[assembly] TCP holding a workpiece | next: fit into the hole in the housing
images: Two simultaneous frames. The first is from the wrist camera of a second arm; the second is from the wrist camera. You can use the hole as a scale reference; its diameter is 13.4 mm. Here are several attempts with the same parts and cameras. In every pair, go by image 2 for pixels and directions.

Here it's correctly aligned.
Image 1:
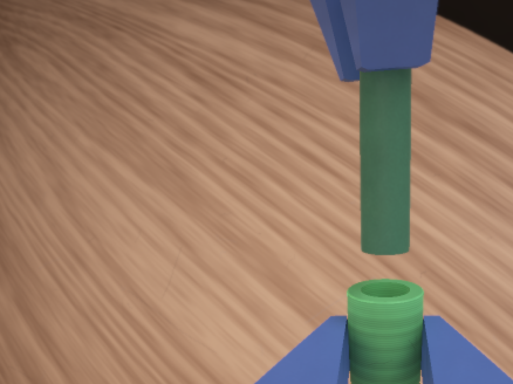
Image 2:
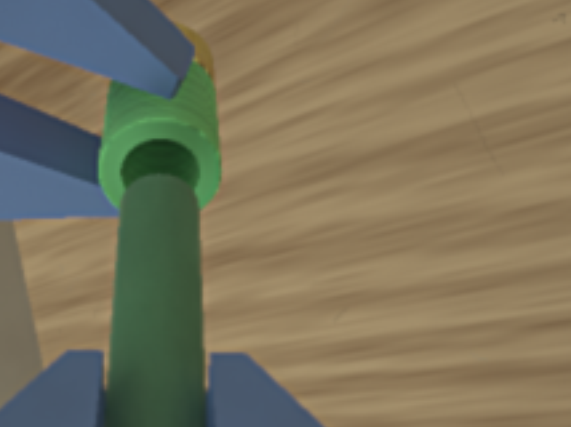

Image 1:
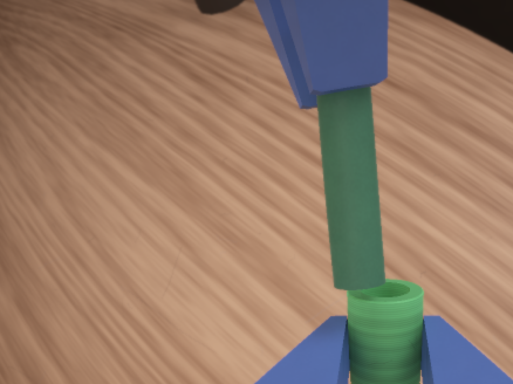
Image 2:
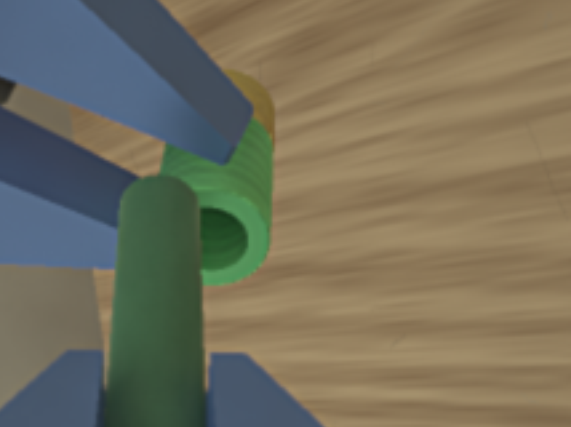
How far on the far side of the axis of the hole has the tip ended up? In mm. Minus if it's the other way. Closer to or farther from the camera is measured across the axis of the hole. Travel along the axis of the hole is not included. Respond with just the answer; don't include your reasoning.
-8.3

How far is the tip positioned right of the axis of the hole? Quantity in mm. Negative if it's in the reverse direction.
-8.7

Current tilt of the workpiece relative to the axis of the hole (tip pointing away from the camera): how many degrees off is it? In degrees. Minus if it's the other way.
3

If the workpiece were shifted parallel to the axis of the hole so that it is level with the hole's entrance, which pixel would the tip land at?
(162, 191)

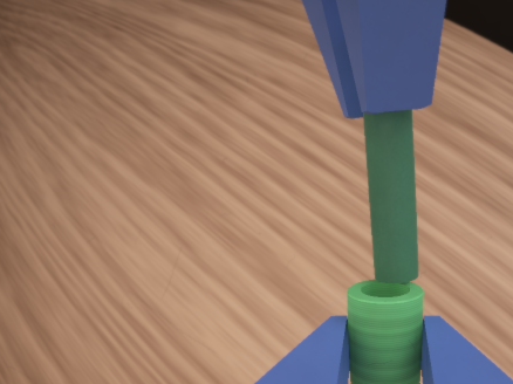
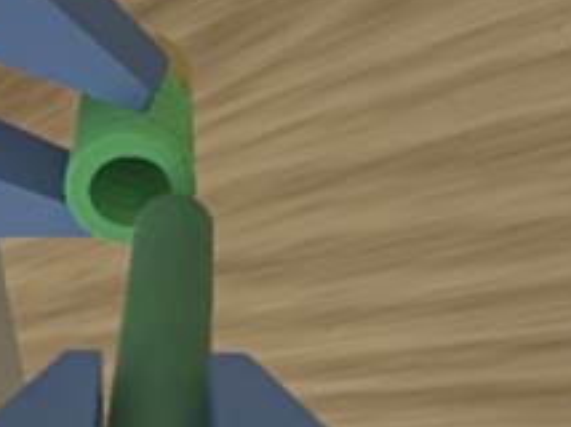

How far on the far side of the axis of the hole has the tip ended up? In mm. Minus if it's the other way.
5.8

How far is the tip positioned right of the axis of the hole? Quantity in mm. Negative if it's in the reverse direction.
7.2

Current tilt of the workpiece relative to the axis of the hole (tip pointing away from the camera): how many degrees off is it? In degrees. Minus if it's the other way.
4

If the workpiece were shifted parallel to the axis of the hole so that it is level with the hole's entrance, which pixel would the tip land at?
(174, 223)
